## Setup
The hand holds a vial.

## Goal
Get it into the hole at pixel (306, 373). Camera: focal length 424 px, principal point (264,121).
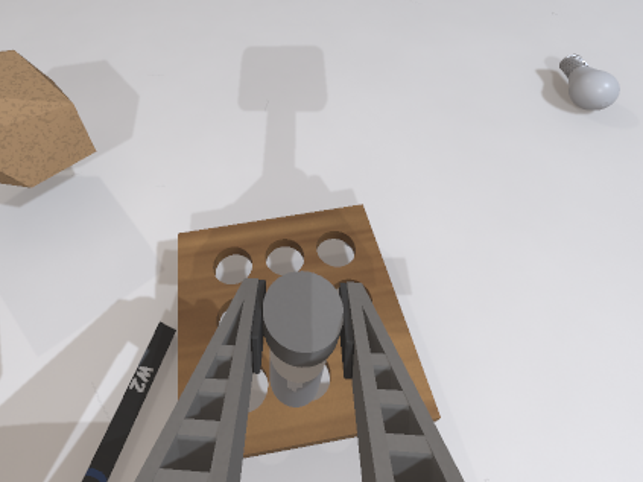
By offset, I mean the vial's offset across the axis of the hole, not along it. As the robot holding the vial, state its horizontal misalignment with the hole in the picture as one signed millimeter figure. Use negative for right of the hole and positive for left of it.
+4.1 mm

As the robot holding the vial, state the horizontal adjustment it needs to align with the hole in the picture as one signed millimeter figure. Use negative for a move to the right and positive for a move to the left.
-4.1 mm

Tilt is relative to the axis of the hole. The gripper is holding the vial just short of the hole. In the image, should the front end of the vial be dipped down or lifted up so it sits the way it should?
up

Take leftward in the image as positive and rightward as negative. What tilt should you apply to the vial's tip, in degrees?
-3°

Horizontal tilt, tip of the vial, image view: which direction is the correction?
Right

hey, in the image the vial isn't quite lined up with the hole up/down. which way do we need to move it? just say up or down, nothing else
up

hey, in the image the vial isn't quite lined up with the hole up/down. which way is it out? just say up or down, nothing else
down

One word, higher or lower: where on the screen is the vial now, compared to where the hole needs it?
lower
